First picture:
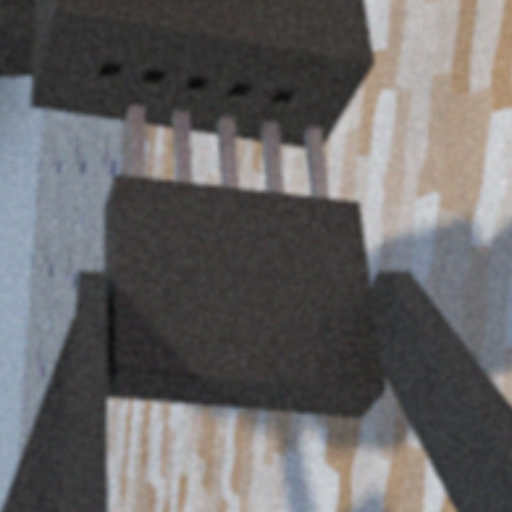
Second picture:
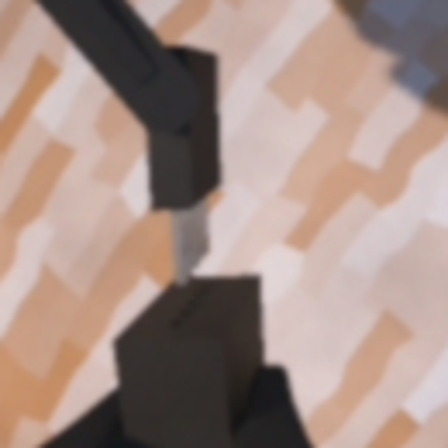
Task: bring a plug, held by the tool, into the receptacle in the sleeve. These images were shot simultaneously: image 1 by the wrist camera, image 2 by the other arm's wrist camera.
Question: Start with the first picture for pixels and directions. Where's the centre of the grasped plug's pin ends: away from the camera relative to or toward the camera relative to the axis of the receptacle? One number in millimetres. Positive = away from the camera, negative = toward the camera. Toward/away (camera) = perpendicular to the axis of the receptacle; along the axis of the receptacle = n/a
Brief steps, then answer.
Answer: The first picture: tip at [225, 121], receptacle at [198, 86]
The second picture: tip at [194, 267], receptacle at [195, 302]
Let g be the gap along the axis, d the offset away from the first picture's camera, and s the offset to the right in the first picture
s ≈ 2.7 mm
In the first picture it looks 4.1 mm out along the axis: 0.75 g + 0.67 d - 0.01 s = 4.1
In the second picture it looks 0.2 mm across the axis (right is positive): 0.99 d - 0.11 s = 0.2
Solving: g = 5.1 mm, d = 0.5 mm
So: 0.5

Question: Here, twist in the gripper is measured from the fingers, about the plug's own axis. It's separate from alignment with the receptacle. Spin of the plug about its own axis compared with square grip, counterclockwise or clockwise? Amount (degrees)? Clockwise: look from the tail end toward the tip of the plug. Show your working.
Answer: Across its tip, its midline runs from [128, 109] to [319, 133]
Square in the fingers, that would run from [126, 121] to [323, 121]
So it's rolled about 10° clockwise
So: Clockwise, 10 deg

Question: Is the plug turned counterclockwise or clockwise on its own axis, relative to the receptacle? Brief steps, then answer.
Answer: Across its tip, its midline runs from [128, 109] to [319, 133]
Matched to the receptacle, that would run from [129, 107] to [317, 135]
So it's rolled about 2° counterclockwise
So: Counterclockwise
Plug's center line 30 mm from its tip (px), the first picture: [242, 361]
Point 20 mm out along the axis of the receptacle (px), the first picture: [206, 232]
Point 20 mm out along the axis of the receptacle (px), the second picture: [187, 174]
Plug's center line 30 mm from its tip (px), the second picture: [184, 75]
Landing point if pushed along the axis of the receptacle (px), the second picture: [196, 298]
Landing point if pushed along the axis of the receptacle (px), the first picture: [222, 86]
